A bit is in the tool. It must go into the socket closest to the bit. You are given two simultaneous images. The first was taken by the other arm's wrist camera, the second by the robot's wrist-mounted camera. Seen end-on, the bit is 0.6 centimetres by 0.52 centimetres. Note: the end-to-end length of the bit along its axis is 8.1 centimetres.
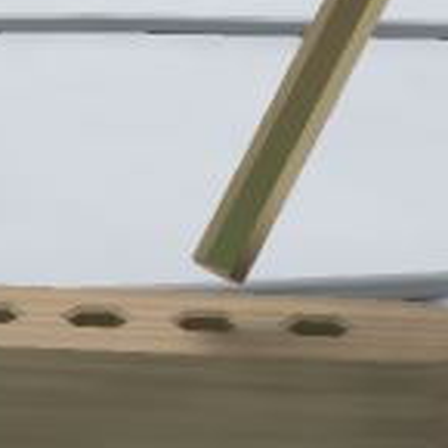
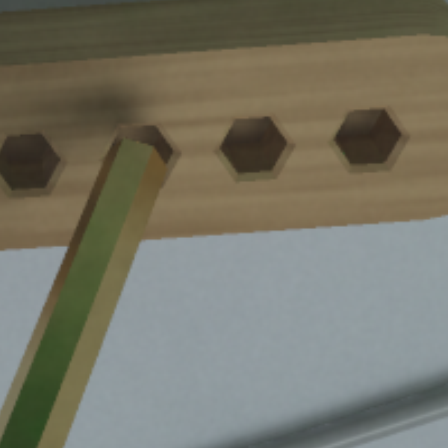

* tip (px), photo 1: (216, 273)
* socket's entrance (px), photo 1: (206, 320)
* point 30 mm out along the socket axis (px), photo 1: (221, 37)
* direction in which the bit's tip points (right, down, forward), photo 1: [-0.45, 0.89, 0.05]
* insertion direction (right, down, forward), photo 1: [0.01, 0.92, 0.39]
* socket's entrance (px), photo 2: (140, 156)
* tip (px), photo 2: (138, 157)
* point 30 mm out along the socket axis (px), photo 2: (183, 320)
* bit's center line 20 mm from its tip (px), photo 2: (71, 326)
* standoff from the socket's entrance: 0.62 cm
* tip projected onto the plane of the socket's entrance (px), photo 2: (131, 129)
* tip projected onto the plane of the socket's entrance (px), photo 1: (213, 330)
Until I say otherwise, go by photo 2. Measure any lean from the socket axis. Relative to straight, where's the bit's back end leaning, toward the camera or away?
It's leaning away from the camera.
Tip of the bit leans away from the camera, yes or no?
No
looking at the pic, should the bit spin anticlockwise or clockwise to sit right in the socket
anticlockwise
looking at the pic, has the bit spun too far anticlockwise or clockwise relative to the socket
clockwise
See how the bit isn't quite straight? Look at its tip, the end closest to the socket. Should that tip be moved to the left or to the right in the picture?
Left
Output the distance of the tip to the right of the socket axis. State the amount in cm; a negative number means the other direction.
-0.02
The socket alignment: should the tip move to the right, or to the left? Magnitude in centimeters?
right, 0.02 cm
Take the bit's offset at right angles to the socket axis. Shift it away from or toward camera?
Away
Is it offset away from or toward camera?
Toward
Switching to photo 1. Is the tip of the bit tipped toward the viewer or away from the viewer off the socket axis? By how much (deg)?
toward, 23 deg
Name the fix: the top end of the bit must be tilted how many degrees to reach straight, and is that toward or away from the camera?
23 degrees toward the camera
